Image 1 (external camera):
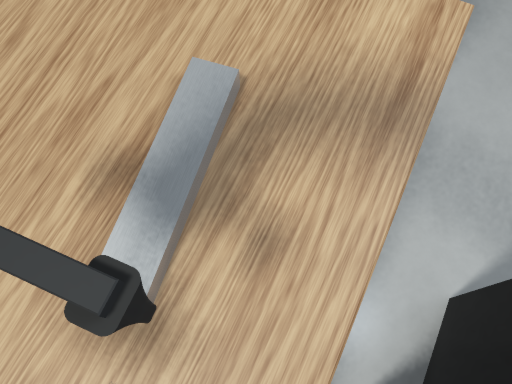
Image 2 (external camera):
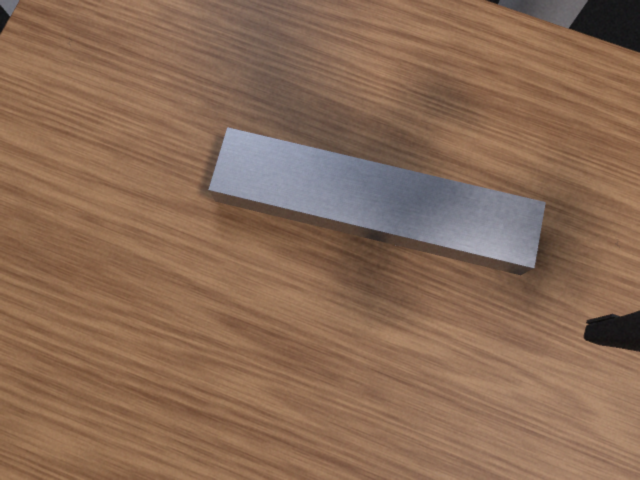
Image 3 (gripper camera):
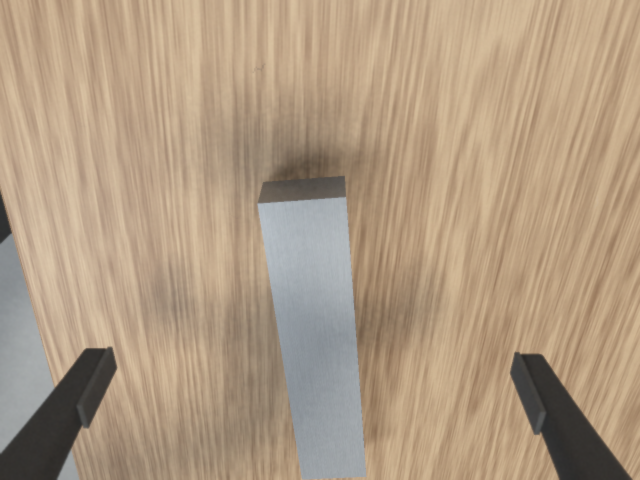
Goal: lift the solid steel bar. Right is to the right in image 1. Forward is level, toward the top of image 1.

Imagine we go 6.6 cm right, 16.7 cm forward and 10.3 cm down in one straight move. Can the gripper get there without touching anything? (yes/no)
yes
